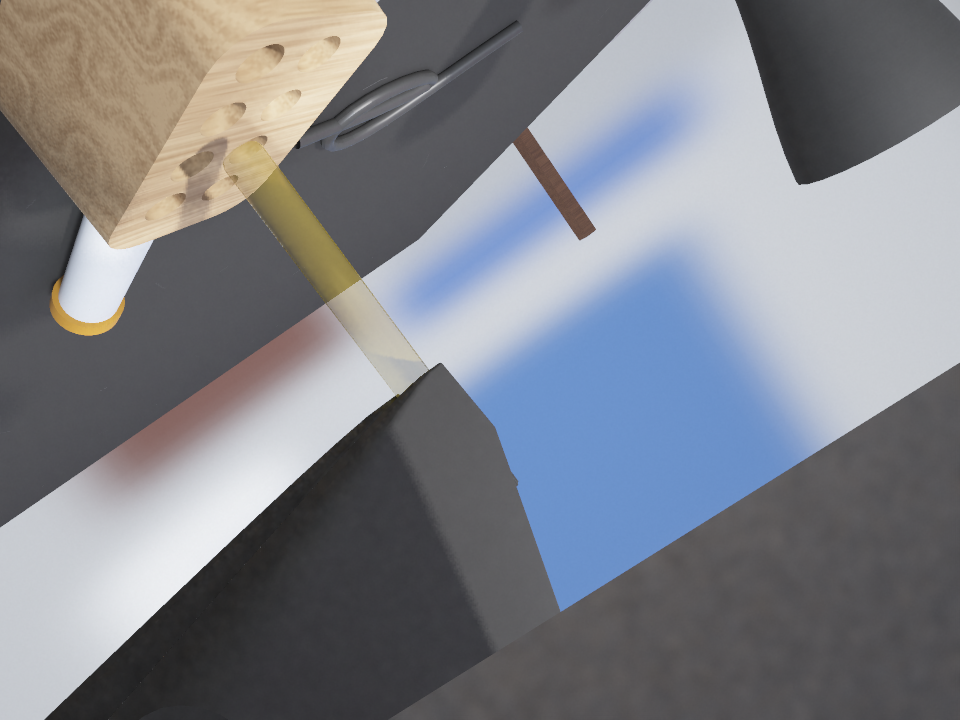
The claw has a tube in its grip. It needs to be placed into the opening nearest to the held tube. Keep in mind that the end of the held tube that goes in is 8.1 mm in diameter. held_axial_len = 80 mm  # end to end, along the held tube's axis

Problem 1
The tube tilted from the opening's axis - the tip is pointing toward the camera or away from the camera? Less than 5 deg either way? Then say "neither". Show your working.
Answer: If it were straight, the tube would be seen about 72° from end-on
It's seen about 72° from end-on
Its back end leans 72 - 72 = 0°
Final answer: neither
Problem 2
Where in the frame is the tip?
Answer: [240, 153]
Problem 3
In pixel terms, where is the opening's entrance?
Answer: [223, 119]
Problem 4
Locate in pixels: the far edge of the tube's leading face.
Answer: [244, 158]
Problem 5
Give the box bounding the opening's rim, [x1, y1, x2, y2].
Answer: [200, 102, 246, 136]
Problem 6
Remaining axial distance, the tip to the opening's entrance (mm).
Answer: 6.3 mm
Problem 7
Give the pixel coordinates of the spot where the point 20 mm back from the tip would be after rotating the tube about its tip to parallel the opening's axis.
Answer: [309, 245]
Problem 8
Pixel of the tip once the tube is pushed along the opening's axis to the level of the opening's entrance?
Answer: [217, 123]
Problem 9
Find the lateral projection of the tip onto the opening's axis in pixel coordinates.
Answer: [245, 149]
